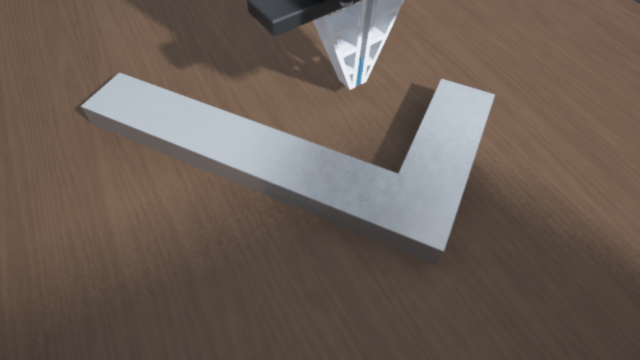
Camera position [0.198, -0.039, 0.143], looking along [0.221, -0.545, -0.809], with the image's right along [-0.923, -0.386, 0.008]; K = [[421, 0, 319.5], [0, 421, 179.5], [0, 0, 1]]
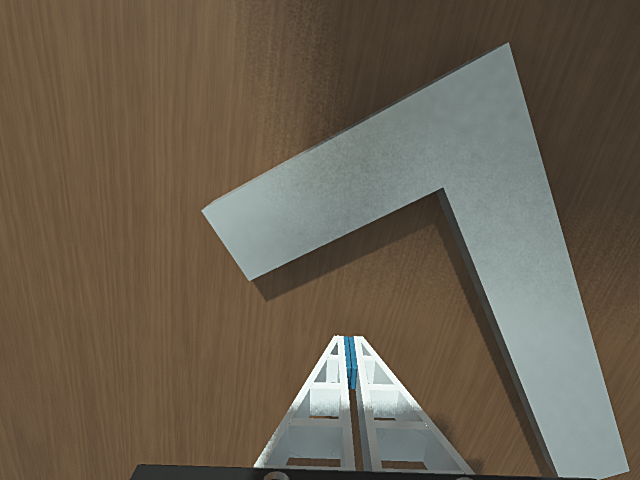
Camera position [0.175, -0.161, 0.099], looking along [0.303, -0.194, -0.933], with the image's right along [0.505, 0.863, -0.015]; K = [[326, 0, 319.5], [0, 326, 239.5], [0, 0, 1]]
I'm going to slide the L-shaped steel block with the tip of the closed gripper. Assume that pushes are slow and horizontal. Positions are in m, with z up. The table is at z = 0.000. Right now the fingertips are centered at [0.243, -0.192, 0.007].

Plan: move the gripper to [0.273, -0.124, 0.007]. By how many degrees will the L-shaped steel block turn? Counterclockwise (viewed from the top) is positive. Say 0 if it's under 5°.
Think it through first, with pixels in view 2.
The push goes from [347, 346] to [567, 326].
In view 2, it goes mostly right.
The center of mass is at [480, 285].
The push's line passes below the center of mass.
Pushing right, below the center of mass, turns it counterclockwise.
Answer: 15
